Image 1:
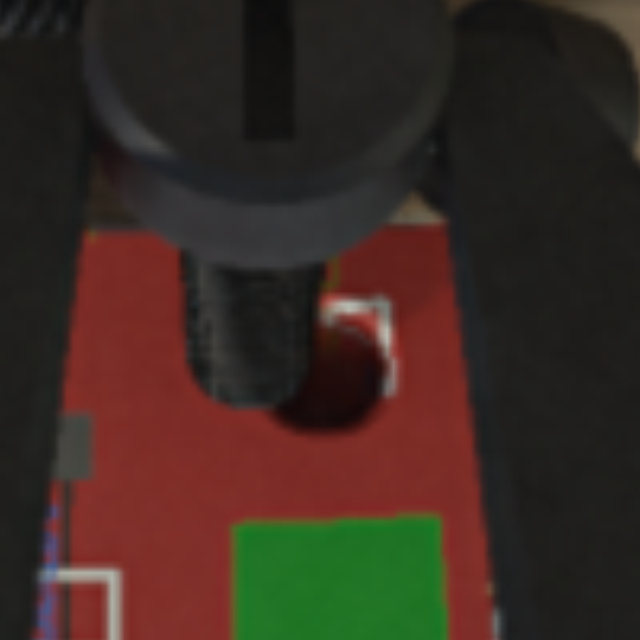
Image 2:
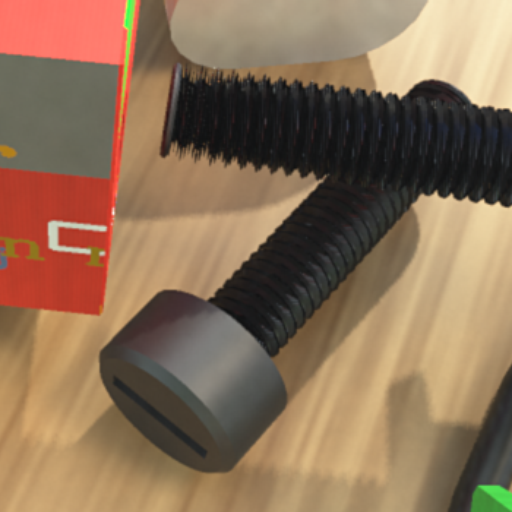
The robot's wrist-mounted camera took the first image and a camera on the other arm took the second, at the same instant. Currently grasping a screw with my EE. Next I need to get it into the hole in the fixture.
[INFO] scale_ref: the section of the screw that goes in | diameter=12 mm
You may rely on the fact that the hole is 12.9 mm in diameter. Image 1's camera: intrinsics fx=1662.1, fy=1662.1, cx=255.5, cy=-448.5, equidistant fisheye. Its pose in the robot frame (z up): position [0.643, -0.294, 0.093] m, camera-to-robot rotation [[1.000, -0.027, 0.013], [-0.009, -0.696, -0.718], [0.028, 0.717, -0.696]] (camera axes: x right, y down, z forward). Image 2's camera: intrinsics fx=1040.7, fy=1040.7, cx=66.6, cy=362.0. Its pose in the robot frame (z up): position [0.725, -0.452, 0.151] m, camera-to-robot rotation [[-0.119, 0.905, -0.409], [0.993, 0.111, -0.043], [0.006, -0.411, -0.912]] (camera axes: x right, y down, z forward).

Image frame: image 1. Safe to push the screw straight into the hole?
No. Move the screw 7 mm right and 1 mm to the far side. Then guide it straight in.
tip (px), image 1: (248, 354)
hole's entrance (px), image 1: (324, 365)
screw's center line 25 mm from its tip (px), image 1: (254, 263)
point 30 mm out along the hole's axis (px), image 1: (334, 265)
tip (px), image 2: (166, 110)
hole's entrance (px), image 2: (119, 155)
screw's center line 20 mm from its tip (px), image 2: (328, 133)
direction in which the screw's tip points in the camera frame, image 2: [-0.99, -0.15, 0.04]
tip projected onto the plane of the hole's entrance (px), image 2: (125, 106)
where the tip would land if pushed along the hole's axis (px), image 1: (248, 369)
